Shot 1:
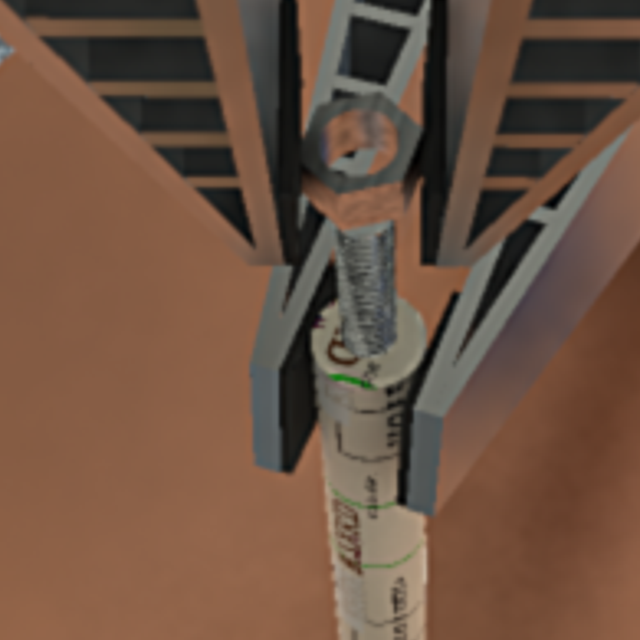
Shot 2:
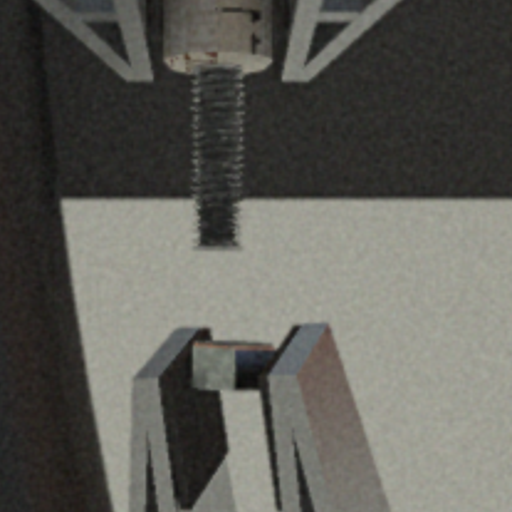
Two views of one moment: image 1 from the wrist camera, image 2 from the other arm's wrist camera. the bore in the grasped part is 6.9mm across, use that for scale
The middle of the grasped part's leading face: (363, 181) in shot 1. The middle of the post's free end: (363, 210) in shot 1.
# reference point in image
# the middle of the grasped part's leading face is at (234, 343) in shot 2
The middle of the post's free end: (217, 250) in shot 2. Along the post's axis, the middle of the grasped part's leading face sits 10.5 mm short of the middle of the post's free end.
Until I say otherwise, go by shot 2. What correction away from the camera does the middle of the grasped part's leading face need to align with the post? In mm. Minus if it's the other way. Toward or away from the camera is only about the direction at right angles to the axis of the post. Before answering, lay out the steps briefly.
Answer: Shot 2: leading end at (234, 343), post at (217, 250)
Shot 1: leading end at (363, 181), post at (363, 210)
Let g be the gap along the axis, d the offset away from shot 2's camera, and s the offset to the right in shot 2
s ≈ 2.0 mm
In shot 2 it looks 10.6 mm out along the axis: 1.0 g + 0.03 d = 10.6
In shot 1 it looks 2.4 mm out along the axis: 0.62 g - 0.73 d - 0.28 s = 2.4
Solving: g = 10.5 mm, d = 4.8 mm
Final answer: -4.8
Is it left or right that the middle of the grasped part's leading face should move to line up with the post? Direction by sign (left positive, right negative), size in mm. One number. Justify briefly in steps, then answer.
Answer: Leading end at (234, 343), post at (217, 250)
Gap along the axis ≈ 10.5 mm
Pushed straight on, it lands at (235, 252)
Its miss has a component of 17.4 px right
Scale that way ≈ 8.73 px/mm
Offset = 17.4 / 8.73 = 2.0 mm
Final answer: 2.0
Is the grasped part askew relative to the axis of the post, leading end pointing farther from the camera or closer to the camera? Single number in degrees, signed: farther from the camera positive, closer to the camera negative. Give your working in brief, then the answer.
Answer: If it were straight, the grasped part would be seen about 92° from end-on
It's seen about 94° from end-on
Its back end leans 94 - 92 = 2° farther from the camera, so its leading end points closer to the camera
Final answer: -2
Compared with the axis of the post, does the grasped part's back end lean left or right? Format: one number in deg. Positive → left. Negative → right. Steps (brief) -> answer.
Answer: Leading end at (234, 343)
10 mm back along its center line: (231, 428)
If it were straight, that would be at (234, 428)
The difference has a component of 3.3 px left
At about 8.42 px/mm, that's 3.3 / 8.42 = 0.4 mm
Its back end leans asin(0.4 / 10) = 2° that way, so its leading end points right
Final answer: 2
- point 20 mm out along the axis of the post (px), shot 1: (356, 55)
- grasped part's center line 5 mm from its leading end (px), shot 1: (359, 143)
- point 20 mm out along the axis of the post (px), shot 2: (217, 428)
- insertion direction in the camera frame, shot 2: [0.00, -0.99, -0.16]
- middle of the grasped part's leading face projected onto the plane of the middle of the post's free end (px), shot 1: (366, 256)
